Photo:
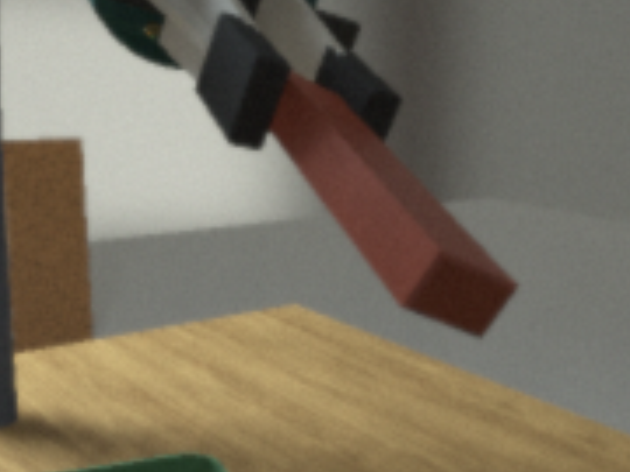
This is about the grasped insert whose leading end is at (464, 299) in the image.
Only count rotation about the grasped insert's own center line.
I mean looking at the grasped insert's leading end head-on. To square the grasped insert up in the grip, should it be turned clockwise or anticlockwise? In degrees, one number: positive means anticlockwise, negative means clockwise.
12
